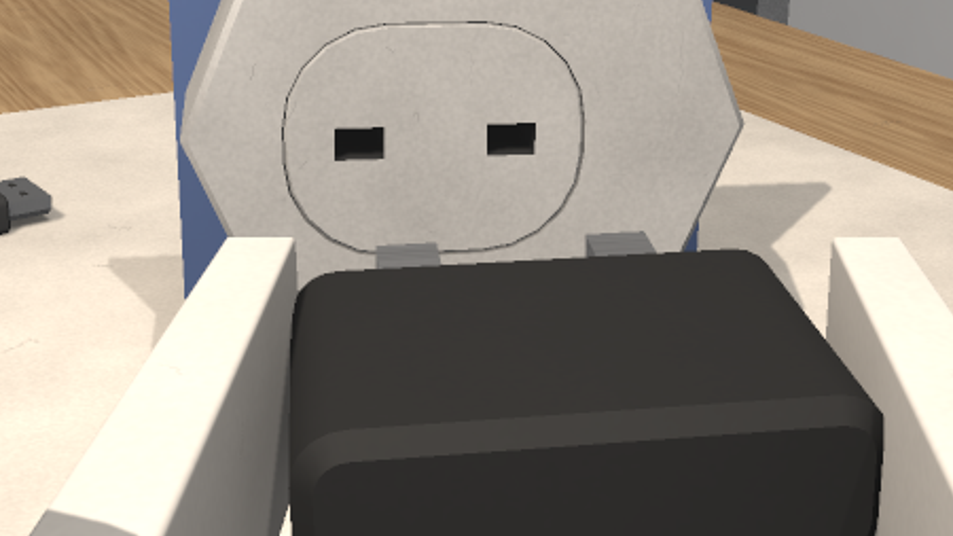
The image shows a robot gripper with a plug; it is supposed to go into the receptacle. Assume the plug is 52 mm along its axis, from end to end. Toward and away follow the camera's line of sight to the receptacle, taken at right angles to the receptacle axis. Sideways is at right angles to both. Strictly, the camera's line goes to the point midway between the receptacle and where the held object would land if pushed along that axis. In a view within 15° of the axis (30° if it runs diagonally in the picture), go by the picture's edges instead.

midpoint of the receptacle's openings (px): [436, 141]
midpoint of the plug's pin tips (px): [510, 254]
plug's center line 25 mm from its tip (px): [546, 355]
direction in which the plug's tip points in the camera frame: [-0.15, -0.32, 0.94]
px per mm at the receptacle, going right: 6.9
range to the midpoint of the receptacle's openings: 22.3 cm
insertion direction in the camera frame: [-0.18, -0.32, 0.93]
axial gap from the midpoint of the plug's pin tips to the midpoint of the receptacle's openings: 62.5 mm
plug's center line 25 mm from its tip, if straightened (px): [556, 355]
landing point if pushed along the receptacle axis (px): [439, 95]

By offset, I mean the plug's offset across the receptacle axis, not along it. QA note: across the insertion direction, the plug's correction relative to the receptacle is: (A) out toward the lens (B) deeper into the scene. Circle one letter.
B

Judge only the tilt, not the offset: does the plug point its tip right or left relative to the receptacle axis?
right

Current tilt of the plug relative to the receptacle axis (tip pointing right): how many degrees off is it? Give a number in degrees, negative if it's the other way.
2

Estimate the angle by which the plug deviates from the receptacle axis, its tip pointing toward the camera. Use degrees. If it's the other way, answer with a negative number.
-1

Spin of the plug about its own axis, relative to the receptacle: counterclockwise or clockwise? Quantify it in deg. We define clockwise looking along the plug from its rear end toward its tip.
counterclockwise, 1 degree
